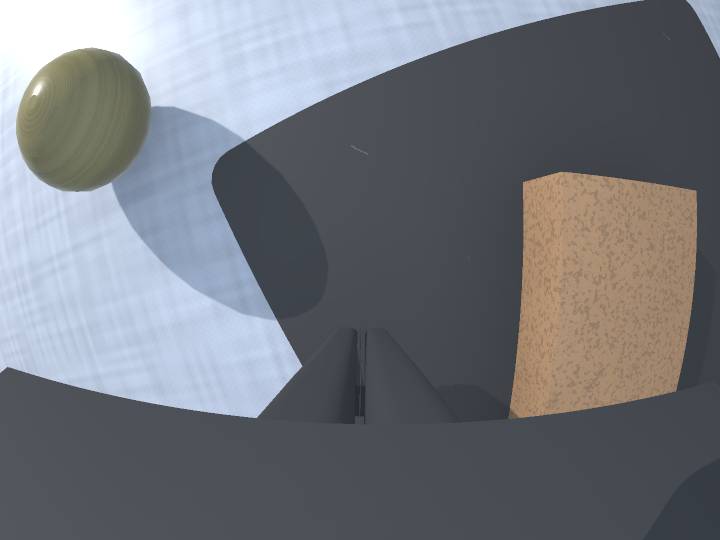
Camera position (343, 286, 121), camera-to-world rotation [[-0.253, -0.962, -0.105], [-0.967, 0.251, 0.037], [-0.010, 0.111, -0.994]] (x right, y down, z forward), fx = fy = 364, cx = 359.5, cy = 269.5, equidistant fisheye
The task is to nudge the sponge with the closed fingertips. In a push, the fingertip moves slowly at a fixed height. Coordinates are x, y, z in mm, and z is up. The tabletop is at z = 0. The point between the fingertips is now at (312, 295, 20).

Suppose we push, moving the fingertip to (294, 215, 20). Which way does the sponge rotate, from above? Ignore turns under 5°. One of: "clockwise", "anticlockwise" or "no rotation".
no rotation

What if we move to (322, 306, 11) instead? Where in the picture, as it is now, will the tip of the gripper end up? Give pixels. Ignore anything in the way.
(320, 313)

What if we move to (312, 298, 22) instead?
(350, 345)

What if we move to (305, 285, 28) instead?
(402, 364)

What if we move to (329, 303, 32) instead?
(313, 300)
